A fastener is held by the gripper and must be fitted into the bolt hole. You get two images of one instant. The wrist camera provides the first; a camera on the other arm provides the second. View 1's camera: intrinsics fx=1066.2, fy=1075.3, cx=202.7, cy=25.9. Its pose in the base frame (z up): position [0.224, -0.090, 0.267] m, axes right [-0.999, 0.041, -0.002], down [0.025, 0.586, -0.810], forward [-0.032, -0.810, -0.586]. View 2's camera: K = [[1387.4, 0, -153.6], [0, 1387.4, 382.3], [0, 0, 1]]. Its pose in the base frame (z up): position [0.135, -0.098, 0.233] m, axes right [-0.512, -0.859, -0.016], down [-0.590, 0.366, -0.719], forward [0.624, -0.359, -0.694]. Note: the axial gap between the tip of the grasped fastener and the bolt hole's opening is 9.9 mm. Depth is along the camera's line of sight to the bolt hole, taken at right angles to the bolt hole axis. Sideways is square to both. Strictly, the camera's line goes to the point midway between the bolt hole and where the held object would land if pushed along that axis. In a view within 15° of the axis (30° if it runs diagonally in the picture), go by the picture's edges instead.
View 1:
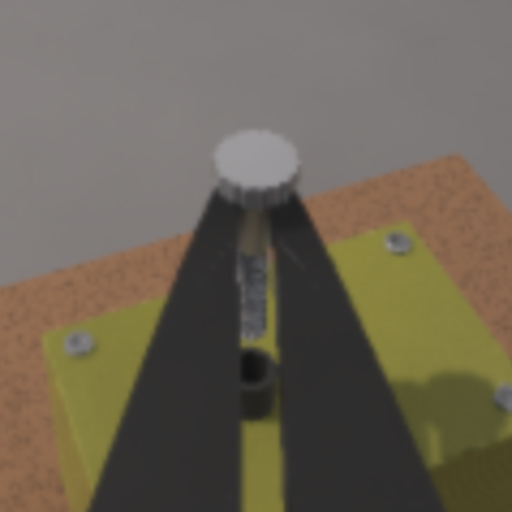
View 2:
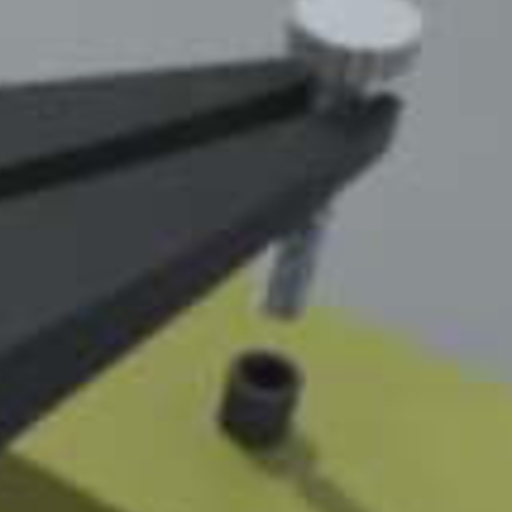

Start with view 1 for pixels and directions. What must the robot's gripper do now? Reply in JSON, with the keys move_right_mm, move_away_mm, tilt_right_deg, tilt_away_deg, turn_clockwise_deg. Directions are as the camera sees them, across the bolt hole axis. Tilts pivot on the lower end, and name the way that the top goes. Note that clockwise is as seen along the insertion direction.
{"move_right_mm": 0.3, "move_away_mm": 0.2, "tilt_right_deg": 0, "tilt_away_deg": 0, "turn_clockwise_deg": 0}
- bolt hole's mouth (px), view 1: (250, 367)
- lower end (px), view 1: (250, 329)
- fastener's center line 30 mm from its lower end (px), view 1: (255, 191)
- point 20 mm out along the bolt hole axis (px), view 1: (253, 285)
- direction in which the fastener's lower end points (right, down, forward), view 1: [0.00, 0.81, 0.59]
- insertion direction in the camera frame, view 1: [0.00, 0.81, 0.59]
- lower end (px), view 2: (280, 308)
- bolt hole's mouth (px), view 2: (265, 373)
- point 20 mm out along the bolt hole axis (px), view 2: (302, 238)
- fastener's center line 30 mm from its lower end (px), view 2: (342, 74)
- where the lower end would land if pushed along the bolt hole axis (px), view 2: (263, 372)
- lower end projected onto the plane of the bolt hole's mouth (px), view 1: (249, 368)
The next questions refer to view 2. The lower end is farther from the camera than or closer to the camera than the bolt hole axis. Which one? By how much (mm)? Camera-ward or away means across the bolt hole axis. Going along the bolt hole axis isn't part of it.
0 mm
